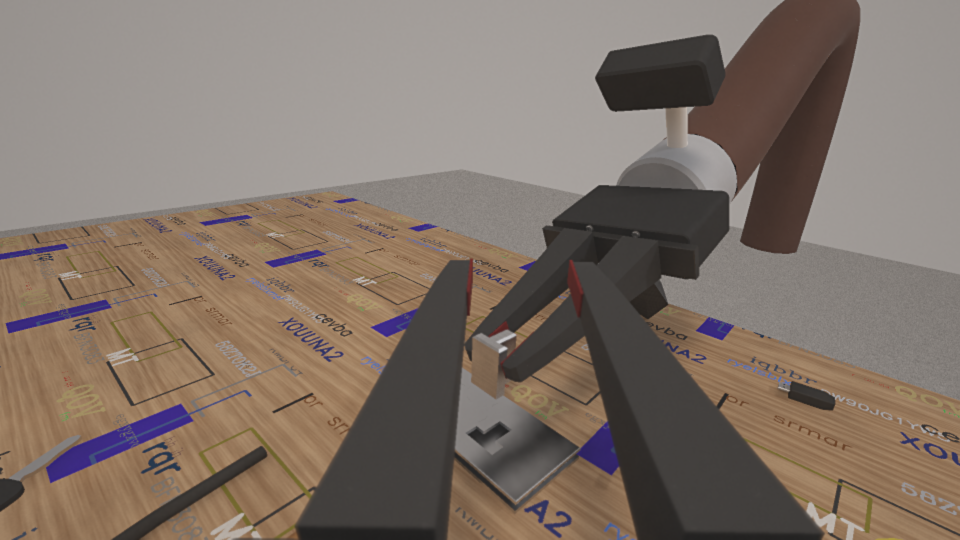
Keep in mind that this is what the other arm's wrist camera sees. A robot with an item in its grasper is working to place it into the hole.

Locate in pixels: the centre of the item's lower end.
(496,385)
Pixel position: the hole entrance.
(492,434)
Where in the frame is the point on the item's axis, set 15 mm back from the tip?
(497,361)
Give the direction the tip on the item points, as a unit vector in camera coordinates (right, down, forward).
[-0.05, 0.92, 0.38]
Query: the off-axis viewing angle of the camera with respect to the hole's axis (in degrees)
48
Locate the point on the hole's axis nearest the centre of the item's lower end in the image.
(495,385)
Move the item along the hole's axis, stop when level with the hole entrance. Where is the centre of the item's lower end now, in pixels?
(493,433)
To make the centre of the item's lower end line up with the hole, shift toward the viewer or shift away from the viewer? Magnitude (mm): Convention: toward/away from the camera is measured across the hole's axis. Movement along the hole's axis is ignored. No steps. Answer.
0 mm
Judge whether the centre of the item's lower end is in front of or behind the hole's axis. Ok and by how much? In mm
0 mm
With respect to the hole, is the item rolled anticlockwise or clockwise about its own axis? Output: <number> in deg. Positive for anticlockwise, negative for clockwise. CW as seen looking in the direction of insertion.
0
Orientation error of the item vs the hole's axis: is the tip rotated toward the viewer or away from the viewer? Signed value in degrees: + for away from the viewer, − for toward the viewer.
0
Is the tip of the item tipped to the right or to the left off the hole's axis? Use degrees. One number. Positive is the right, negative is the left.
0
